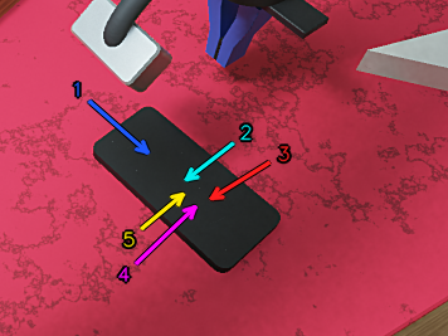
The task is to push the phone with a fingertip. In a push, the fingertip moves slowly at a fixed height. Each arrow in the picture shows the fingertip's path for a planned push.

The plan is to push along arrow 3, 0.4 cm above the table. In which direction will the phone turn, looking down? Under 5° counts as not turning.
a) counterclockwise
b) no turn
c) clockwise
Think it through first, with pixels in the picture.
The push goes from [268, 163] to [211, 198].
In the picture, it goes mostly left.
The center of mass is at [182, 183].
The push's line passes below the center of mass.
Pushing left, below the center of mass, turns it clockwise.
Answer: c
